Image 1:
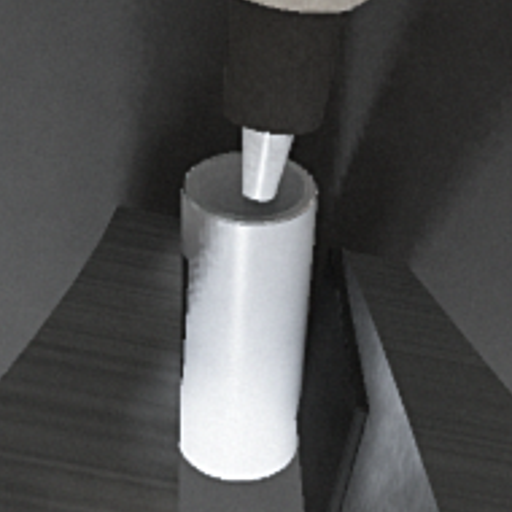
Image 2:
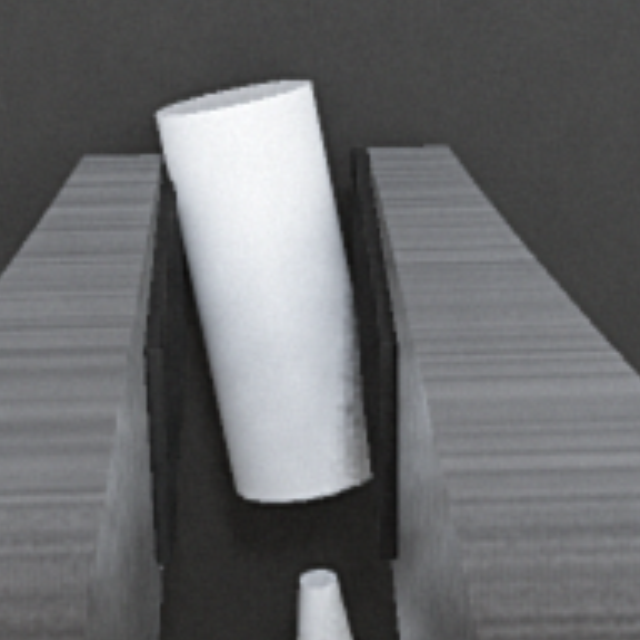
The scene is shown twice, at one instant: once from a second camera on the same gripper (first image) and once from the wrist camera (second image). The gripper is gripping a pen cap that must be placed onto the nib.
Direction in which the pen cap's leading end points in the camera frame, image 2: [0.20, 0.97, 0.16]
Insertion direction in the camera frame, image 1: [0.13, -0.87, -0.47]
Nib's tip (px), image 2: (317, 579)
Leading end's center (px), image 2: (311, 475)
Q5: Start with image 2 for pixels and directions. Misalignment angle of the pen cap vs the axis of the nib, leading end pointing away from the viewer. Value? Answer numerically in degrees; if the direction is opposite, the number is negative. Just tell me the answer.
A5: -7.8
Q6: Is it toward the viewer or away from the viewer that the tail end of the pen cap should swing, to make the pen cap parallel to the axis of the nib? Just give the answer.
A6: Toward
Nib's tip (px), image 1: (258, 192)
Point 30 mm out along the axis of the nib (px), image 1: (215, 458)
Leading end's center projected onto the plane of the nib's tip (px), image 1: (256, 146)
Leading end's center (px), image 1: (250, 185)
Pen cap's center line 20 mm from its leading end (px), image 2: (265, 253)
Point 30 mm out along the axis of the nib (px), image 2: (282, 234)
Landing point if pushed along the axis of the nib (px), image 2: (316, 520)
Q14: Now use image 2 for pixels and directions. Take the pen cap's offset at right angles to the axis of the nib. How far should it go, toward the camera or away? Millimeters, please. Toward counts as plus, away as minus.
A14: +10.5 mm
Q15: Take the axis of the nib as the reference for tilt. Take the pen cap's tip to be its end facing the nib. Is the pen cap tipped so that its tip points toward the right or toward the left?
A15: Its tip points toward the right.
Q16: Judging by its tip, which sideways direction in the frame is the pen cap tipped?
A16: Right
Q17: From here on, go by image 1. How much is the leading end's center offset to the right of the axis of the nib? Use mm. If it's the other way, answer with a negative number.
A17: -0.9
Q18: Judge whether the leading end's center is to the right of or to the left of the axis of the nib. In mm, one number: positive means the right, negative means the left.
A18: -0.9
